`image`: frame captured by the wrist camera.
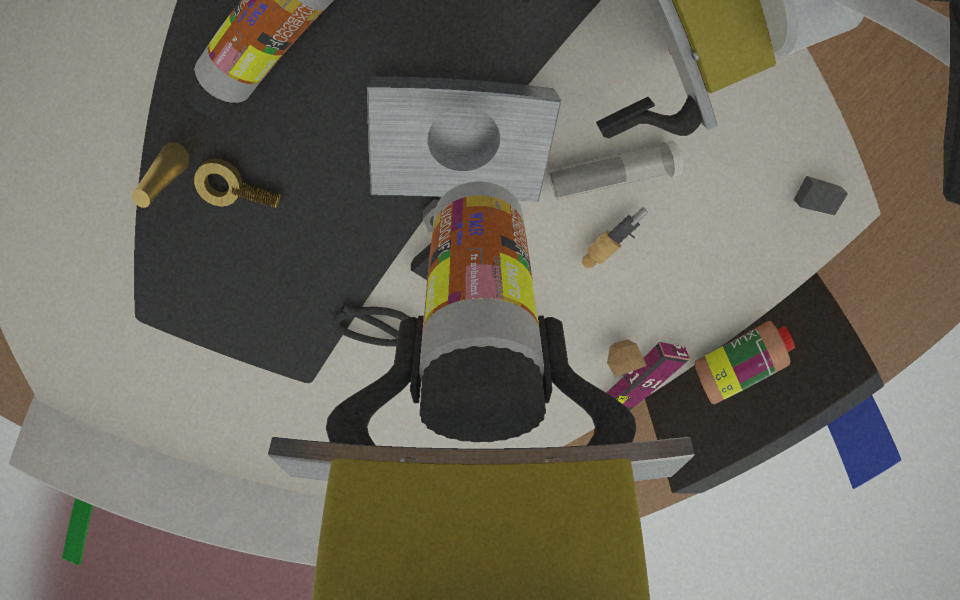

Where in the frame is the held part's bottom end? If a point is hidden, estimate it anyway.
(478, 216)

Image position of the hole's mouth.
(463, 140)

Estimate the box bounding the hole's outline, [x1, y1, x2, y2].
[427, 107, 500, 171]

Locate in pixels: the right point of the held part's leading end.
(517, 213)

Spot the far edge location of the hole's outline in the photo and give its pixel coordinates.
(467, 170)

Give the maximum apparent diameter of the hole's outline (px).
73

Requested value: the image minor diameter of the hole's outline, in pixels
63

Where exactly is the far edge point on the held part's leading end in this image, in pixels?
(481, 245)

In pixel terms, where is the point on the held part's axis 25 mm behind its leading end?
(479, 256)

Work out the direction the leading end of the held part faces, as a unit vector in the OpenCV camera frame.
[-0.02, -0.73, 0.68]

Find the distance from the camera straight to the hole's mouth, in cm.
23.6 cm

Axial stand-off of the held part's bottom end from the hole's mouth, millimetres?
68.3 mm

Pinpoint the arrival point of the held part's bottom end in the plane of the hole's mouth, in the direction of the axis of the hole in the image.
(469, 141)

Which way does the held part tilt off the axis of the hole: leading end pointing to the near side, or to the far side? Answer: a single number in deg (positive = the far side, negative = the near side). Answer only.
0

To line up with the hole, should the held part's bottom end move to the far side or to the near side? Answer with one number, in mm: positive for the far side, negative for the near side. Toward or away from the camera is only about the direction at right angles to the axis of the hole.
-1.3

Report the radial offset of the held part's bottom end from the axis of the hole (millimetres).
3.4
